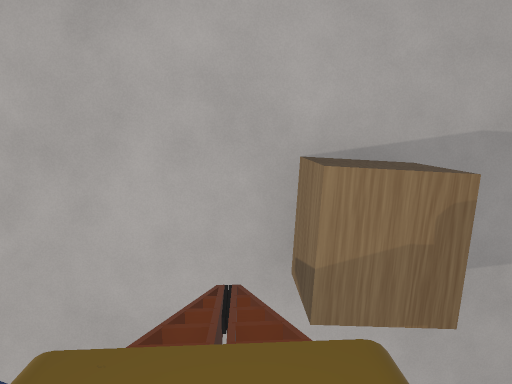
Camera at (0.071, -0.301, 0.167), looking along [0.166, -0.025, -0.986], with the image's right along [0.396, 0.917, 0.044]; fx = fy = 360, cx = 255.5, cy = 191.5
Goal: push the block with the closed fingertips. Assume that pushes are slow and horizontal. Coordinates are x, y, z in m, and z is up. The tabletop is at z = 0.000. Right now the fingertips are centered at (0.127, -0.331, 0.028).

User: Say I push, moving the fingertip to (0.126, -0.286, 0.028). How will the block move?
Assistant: It slides along with almost no turn.

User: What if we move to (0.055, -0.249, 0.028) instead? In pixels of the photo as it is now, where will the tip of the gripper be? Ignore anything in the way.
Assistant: (353, 35)
